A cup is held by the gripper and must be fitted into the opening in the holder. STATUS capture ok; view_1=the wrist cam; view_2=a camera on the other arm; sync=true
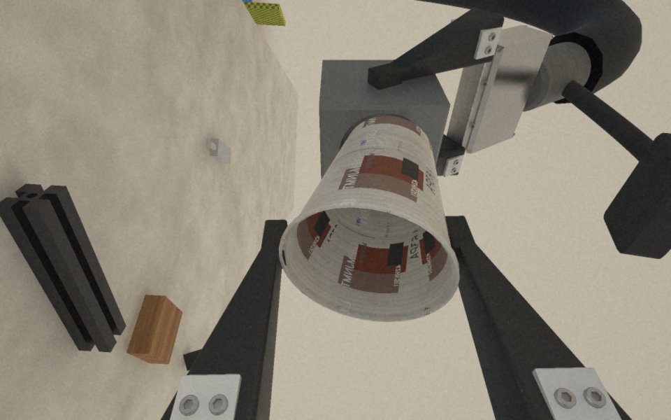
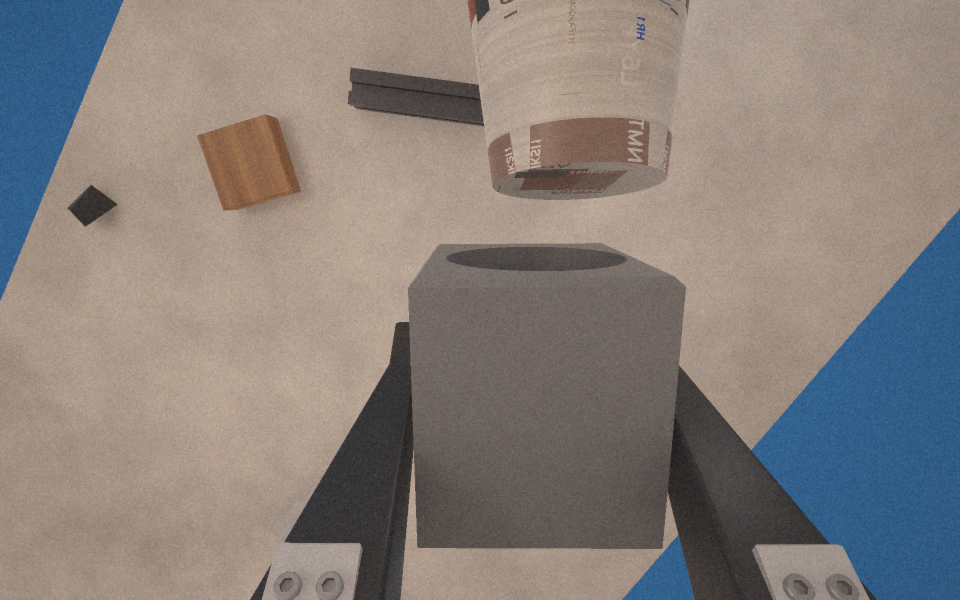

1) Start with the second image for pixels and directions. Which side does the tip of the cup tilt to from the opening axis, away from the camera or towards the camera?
towards
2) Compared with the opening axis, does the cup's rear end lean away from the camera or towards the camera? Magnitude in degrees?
12° away
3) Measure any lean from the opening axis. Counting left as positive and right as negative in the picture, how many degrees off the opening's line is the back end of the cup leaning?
2°
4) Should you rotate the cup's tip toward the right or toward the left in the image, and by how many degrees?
Toward the left, 2°
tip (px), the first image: [387, 155]
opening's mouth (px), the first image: [381, 152]
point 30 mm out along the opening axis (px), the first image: [386, 181]
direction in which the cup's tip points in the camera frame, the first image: [0.23, -0.68, 0.70]
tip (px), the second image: [576, 184]
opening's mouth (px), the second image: [534, 256]
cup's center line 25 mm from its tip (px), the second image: [576, 95]
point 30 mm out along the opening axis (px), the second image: [536, 151]
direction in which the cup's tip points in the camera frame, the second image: [0.01, 1.00, 0.02]
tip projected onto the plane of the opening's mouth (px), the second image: [574, 256]
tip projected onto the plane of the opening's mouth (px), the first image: [383, 135]
